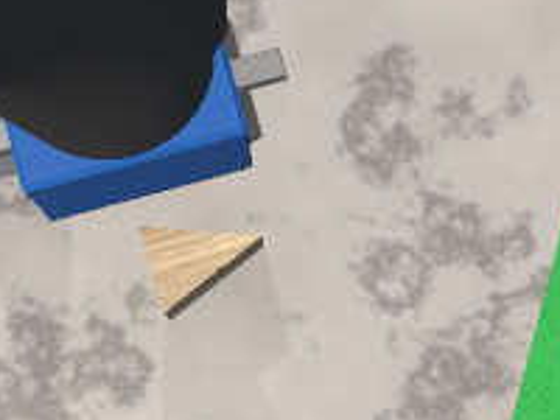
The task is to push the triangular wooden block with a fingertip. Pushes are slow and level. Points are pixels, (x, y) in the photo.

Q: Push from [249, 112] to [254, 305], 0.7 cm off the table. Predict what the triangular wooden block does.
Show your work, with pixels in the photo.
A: In the photo, it goes mostly down.
The center of mass is at [190, 263].
The push's line passes right of the center of mass.
Pushing down, right of the center of mass, turns it clockwise.
Answer: It slides, and turns clockwise by about 60° (seen from above).
